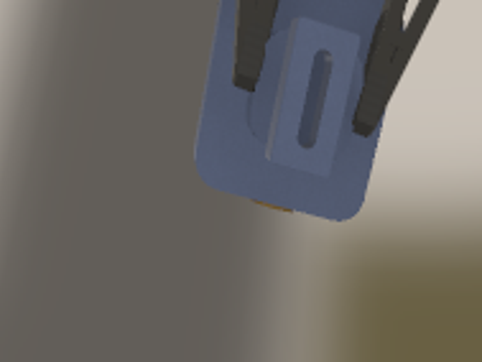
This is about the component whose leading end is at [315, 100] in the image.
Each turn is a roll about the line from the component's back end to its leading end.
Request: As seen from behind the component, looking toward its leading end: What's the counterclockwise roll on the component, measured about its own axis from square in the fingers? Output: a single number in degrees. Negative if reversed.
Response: -5
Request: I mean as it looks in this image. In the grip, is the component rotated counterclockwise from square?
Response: yes
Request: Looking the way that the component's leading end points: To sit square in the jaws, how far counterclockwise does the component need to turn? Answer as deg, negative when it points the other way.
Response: 5
